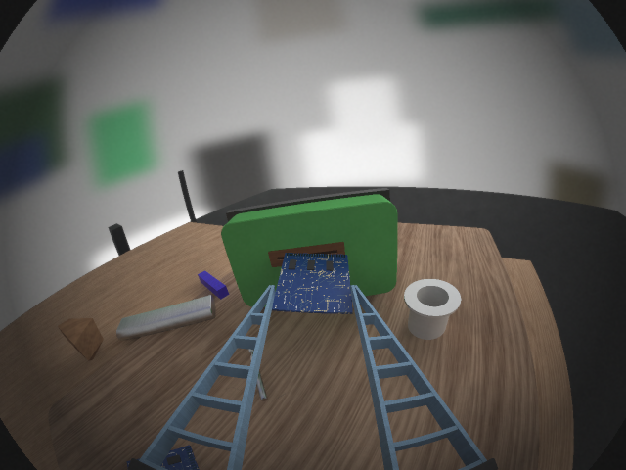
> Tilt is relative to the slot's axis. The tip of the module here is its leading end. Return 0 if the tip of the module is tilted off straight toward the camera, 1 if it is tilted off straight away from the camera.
0
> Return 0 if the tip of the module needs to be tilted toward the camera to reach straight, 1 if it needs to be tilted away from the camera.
1
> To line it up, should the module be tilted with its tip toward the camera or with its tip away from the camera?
Tilt it 11° with its tip away from the camera.
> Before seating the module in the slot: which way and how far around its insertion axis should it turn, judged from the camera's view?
counterclockwise 8°
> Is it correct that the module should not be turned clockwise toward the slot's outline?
Yes
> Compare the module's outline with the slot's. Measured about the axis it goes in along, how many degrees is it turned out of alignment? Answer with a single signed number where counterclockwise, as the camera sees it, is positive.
-8 degrees
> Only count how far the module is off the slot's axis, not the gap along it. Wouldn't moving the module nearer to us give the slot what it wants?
No
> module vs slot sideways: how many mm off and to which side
7.7 mm, right
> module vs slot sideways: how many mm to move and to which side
7.7 mm, left
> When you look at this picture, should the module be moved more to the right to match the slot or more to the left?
left
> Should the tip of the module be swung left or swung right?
It should be swung left.
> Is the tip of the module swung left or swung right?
It's swung right.
